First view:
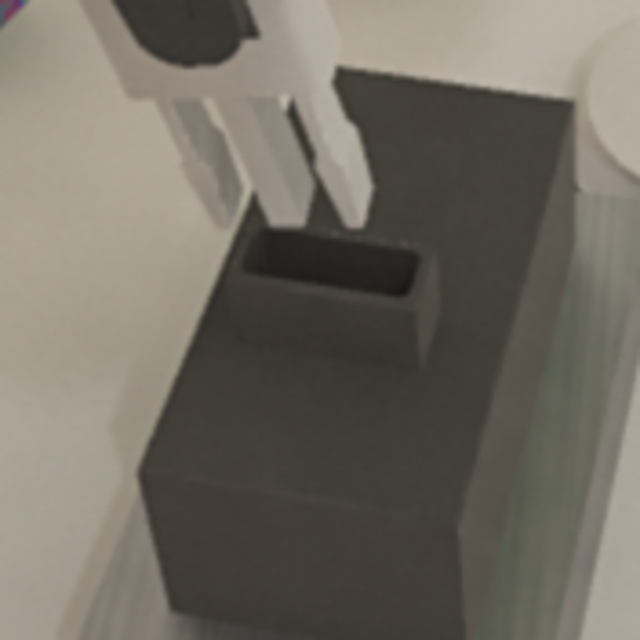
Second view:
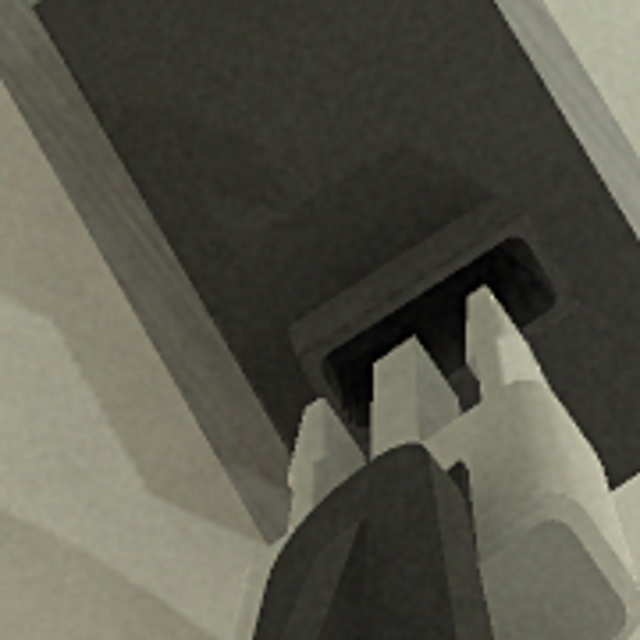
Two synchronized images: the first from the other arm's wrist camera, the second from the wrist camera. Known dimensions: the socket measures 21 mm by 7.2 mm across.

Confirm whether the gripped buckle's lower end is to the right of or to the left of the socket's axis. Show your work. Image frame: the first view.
Leading end at (294, 207), socket at (331, 262)
Gap along the axis ≈ 9.3 mm
Pushed straight in, it lands at (301, 256)
Its miss has a component of 29.1 px left
Scale that way ≈ 8.43 px/mm
Offset = 29.1 / 8.43 = 3.5 mm
Answer: Left
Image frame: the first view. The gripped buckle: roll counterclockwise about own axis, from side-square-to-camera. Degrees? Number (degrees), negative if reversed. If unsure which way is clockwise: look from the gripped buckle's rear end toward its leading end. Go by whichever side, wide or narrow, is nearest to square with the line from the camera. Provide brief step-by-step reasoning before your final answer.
Across its leading end, its midline runs from (222, 208) to (367, 206)
Square to the camera, that would run from (222, 240) to (365, 174)
So it's rolled about 31° clockwise
Answer: -31
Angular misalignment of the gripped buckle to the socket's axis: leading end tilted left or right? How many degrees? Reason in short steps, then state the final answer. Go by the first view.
Leading end at (294, 207)
20 mm back along its center line: (246, 98)
If it were straight, that would be at (279, 92)
The difference has a component of 33.3 px left
At about 9.12 px/mm, that's 33.3 / 9.12 = 3.7 mm
Its rear end leans asin(3.7 / 20) = 11° that way, so its leading end points right
Answer: Right, 11 deg
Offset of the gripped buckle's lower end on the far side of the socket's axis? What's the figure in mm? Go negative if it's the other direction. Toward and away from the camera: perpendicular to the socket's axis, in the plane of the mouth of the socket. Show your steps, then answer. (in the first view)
The first view: leading end at (294, 207), socket at (331, 262)
The second view: leading end at (416, 379), socket at (439, 331)
Let g be the gap along the axis, d the offset away from the first view's camera, and s the offset to the right in the first view
s ≈ -3.5 mm
In the first view it looks 7.0 mm out along the axis: 0.62 g + 0.78 d + 0.01 s = 7.0
In the second view it looks 1.7 mm out along the axis: 0.24 g - 0.93 d - 0.29 s = 1.7
Solving: g = 9.3 mm, d = 1.7 mm
Answer: 1.7
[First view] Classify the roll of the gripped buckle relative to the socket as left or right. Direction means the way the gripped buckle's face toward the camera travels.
Right
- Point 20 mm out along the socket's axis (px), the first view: (318, 153)
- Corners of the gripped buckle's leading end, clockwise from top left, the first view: (228, 187), (372, 185), (362, 227), (215, 229)
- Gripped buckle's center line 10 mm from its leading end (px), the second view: (418, 429)
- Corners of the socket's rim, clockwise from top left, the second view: (314, 361), (519, 230), (562, 302), (357, 435)
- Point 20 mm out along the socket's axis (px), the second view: (478, 385)
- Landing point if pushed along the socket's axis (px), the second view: (402, 354)
